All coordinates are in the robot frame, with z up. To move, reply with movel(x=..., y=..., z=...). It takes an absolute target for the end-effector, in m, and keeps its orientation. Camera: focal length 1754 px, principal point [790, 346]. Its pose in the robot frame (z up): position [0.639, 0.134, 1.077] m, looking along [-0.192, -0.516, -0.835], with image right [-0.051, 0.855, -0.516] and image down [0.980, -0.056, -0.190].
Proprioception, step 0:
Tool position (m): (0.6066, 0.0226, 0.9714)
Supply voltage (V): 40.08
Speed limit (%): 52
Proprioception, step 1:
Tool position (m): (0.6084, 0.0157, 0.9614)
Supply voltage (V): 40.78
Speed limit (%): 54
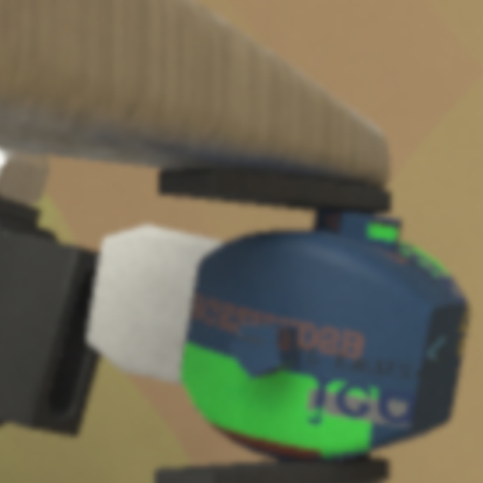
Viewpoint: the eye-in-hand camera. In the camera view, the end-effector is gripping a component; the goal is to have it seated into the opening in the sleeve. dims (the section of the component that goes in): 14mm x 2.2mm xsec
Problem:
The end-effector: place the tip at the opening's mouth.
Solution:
movel(x=0.6133, y=0.0134, z=0.9612)

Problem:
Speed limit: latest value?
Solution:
54%

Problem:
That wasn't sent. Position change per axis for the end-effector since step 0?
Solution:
(0.0018, -0.0069, -0.0100)
